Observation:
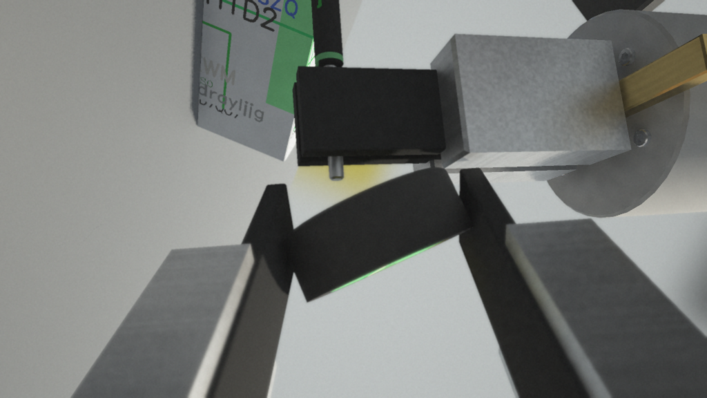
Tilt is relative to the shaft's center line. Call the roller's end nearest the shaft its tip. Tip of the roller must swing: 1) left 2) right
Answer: 2
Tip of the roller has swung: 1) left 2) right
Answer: 1
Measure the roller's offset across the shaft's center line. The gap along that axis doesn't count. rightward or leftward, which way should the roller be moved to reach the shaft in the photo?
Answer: leftward
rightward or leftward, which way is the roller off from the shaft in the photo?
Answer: rightward
